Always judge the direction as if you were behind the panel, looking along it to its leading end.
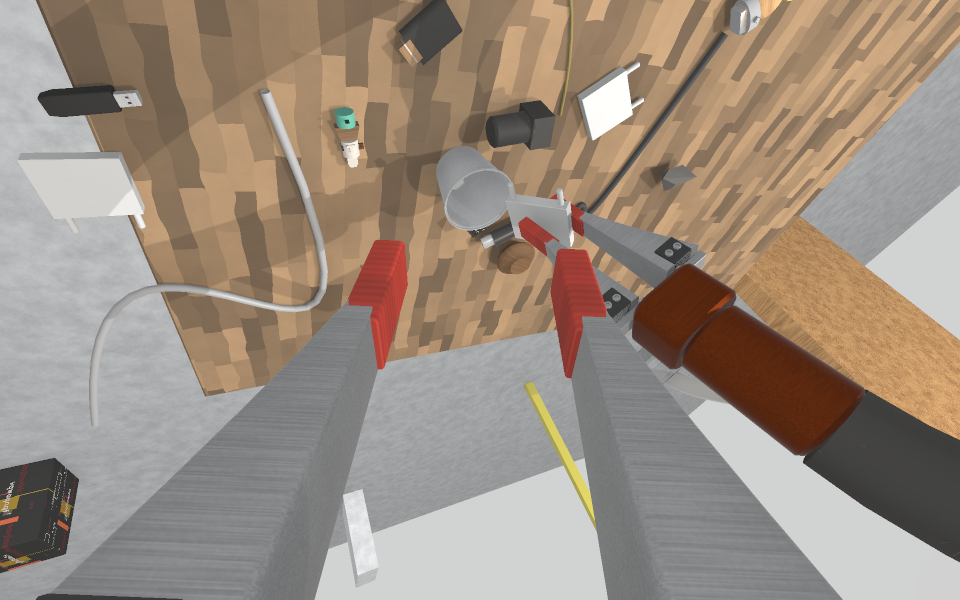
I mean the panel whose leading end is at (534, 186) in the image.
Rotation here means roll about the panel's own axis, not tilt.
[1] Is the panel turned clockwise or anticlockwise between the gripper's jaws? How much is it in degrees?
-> clockwise, 28 degrees
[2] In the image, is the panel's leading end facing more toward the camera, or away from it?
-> toward
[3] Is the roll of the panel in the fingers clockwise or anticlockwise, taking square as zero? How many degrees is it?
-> clockwise, 28 degrees
